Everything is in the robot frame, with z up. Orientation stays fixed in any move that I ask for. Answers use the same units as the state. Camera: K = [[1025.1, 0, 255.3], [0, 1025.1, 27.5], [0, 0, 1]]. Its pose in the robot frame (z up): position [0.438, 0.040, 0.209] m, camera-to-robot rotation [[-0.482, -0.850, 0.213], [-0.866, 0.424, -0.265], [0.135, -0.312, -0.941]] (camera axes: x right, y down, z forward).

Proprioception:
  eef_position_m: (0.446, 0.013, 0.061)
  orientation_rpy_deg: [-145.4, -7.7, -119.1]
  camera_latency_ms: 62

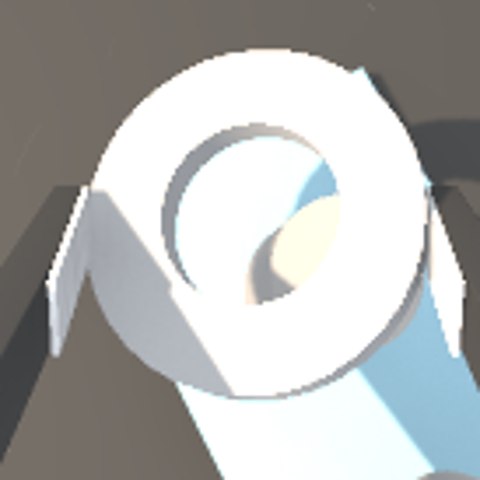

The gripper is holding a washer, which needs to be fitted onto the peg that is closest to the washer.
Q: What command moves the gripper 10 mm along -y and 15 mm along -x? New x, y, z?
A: (0.431, 0.003, 0.061)

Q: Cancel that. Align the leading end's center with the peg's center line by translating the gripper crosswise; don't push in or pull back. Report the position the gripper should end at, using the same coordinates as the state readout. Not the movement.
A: (0.433, 0.001, 0.061)
